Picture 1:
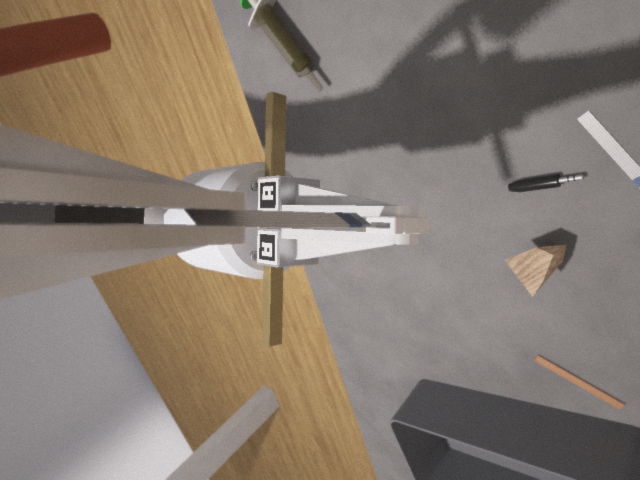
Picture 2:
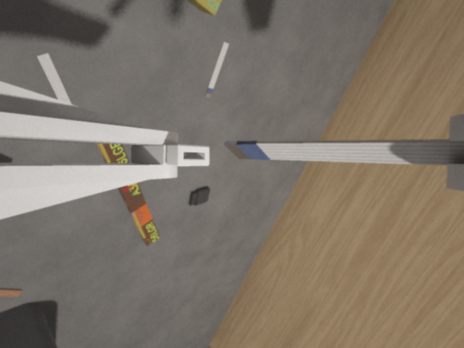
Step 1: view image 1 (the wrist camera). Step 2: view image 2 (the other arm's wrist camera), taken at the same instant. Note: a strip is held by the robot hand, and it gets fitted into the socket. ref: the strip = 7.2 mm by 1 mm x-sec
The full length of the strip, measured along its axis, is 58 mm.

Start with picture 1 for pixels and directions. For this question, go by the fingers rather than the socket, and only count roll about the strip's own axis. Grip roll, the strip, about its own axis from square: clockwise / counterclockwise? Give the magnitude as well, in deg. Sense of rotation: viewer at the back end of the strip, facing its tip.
Clockwise, 30 deg
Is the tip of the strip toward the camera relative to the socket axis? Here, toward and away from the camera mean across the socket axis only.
Yes
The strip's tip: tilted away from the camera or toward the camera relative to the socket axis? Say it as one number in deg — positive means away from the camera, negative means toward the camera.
-1
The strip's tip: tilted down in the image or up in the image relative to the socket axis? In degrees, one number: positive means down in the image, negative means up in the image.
0
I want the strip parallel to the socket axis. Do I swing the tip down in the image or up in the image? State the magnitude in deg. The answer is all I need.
0 deg
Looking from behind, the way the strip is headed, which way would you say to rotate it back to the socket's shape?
Counterclockwise.
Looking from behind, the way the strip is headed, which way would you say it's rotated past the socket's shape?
Clockwise.
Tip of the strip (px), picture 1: [363, 219]
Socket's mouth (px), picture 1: [379, 225]
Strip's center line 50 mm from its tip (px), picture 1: [223, 217]
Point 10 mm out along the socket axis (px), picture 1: [361, 224]
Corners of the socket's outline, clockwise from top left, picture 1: [370, 221], [389, 222], [389, 228], [369, 227]
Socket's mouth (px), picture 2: [195, 155]
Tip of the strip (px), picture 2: [232, 150]
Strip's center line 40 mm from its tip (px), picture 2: [406, 152]
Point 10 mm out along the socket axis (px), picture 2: [222, 156]
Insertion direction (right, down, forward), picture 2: [-0.77, -0.05, 0.64]
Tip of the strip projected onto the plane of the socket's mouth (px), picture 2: [200, 150]
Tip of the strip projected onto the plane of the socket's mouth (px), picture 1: [384, 220]
